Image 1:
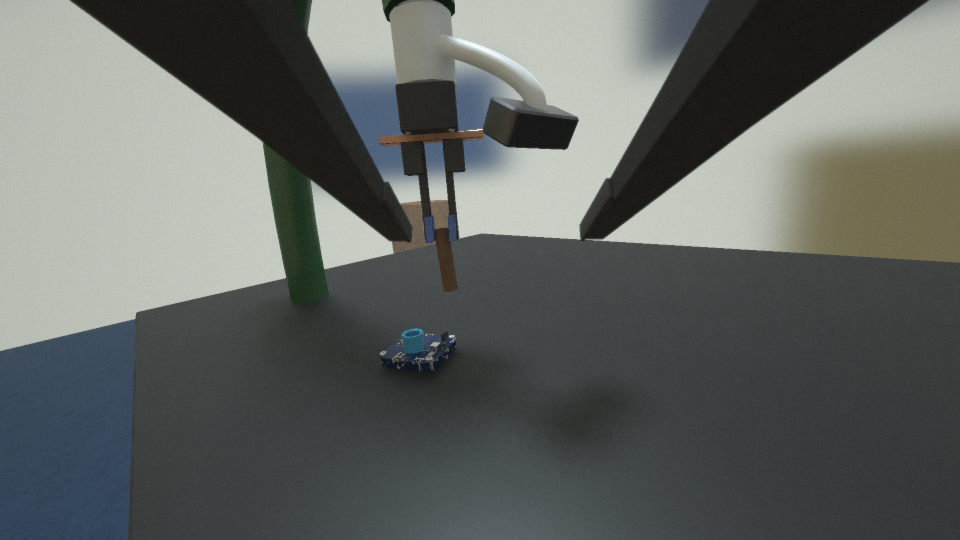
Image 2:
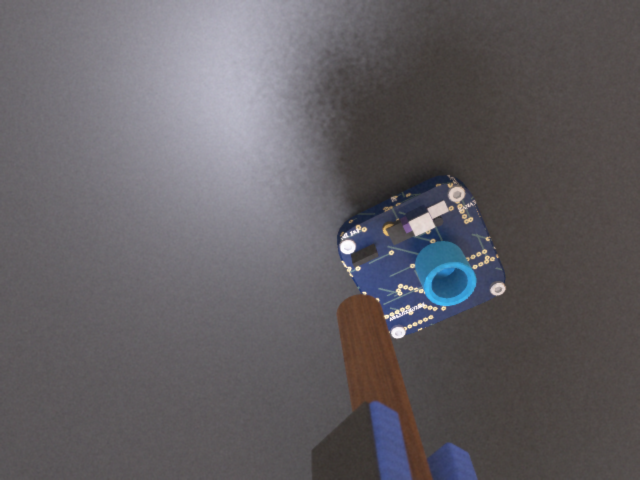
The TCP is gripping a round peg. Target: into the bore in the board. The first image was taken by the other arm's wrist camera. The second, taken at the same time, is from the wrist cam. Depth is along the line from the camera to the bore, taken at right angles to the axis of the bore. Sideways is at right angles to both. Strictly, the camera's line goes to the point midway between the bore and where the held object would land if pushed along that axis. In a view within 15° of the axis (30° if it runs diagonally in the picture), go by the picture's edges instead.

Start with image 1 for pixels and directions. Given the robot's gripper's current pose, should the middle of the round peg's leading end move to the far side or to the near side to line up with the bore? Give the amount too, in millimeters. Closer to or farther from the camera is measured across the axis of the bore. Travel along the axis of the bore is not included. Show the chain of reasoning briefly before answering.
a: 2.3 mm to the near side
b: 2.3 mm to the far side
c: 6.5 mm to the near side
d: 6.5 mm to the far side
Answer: Image 1: tip at (450, 289), bore at (412, 332)
Image 2: tip at (359, 312), bore at (450, 285)
Let g be the gap along the axis, d the offset away from image 1's camera, and s the offset to the right in image 1
s ≈ 40.7 mm
In image 1 it looks 33.6 mm out along the axis: 0.92 g + 0.38 d - 0.02 s = 33.6
In image 2 it looks -27.1 mm across the axis (right is positive): -0.85 d - 0.53 s = -27.1
Solving: g = 34.7 mm, d = 6.5 mm
Final answer: c

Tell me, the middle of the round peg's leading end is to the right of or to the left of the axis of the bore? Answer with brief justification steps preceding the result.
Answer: Tip at (450, 289), bore at (412, 332)
Gap along the axis ≈ 34.7 mm
Pushed straight in, it lands at (454, 323)
Its miss has a component of 43.3 px right
Scale that way ≈ 1.06 px/mm
Offset = 43.3 / 1.06 = 40.8 mm
Final answer: Right
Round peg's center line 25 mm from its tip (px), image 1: (446, 263)
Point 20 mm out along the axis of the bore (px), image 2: (466, 318)
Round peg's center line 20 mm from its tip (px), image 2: (370, 361)
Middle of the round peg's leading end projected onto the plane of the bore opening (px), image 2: (348, 253)
